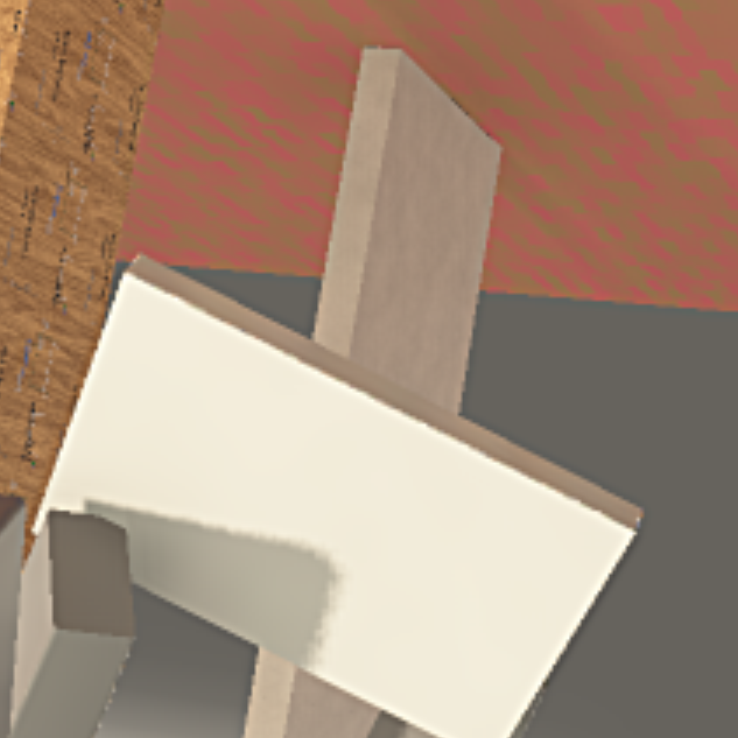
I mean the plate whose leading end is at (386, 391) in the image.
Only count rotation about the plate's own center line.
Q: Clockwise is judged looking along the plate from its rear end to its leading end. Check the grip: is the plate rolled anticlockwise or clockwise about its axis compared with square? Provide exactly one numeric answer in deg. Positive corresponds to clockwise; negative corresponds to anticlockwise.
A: -27
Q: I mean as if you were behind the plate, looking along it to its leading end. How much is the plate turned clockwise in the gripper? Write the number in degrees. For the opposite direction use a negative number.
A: -27
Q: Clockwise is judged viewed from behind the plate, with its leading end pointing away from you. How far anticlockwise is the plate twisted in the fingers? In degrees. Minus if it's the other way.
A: 27
